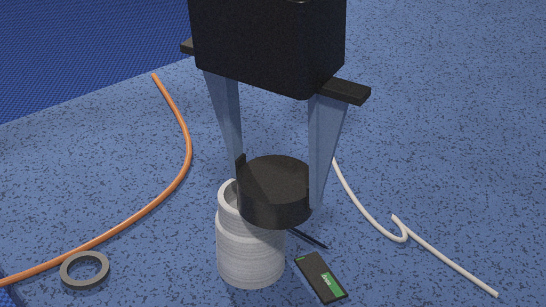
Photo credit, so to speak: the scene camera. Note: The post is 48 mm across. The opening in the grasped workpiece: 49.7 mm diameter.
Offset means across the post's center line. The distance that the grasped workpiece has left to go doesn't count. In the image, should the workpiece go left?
Yes
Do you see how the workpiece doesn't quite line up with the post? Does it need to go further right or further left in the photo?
It needs to go further left.
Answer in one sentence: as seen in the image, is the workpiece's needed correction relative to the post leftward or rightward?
Its needed correction is leftward.
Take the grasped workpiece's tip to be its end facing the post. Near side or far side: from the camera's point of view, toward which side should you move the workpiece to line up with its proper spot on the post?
Far side
